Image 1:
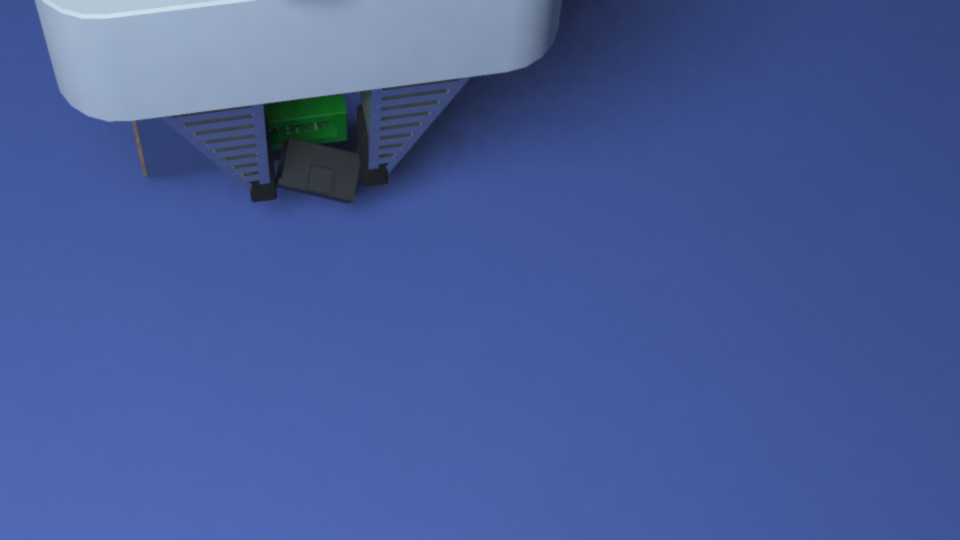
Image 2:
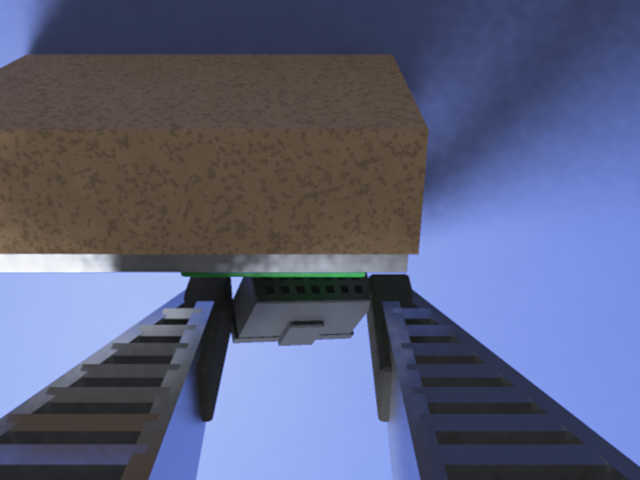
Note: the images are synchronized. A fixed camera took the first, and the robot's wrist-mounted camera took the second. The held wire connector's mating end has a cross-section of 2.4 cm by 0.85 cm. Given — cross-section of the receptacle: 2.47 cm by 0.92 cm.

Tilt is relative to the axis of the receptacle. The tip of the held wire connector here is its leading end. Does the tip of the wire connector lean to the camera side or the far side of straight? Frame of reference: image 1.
It leans to the camera side, by 24.3°.
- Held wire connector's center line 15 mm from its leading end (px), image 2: (290, 320)
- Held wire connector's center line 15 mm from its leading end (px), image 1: (313, 193)
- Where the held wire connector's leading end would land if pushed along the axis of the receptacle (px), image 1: (319, 131)

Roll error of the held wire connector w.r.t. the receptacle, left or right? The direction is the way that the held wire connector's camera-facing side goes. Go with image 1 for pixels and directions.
Right

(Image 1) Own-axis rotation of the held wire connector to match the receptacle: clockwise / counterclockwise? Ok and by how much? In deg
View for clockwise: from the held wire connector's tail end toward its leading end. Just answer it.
Counterclockwise, 17.1°

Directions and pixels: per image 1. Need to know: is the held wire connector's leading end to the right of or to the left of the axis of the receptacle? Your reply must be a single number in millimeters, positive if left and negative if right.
-6.9

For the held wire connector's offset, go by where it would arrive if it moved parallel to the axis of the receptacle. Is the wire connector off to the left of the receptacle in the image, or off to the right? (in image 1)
It's off to the right.
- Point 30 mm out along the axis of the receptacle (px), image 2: (280, 383)

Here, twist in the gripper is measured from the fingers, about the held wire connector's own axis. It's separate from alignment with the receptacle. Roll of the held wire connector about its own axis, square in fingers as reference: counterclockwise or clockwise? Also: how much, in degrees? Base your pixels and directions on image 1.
Clockwise, 12.7°
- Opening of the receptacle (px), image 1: (298, 133)

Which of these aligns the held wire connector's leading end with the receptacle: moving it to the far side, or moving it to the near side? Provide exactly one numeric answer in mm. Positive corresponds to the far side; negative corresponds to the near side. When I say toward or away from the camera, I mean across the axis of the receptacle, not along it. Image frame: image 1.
-1.0

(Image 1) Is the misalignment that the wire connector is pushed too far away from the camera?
Yes
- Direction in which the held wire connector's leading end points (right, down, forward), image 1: [0.18, -0.98, 0.10]
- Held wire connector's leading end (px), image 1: (322, 147)
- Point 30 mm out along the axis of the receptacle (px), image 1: (311, 212)
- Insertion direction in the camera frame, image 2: [0.00, -0.89, -0.46]
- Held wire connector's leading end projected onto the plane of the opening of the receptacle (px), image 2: (313, 254)
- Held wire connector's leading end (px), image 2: (313, 282)

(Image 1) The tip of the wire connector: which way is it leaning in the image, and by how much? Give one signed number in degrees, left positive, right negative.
-20.8°
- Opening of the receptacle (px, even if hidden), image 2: (275, 255)
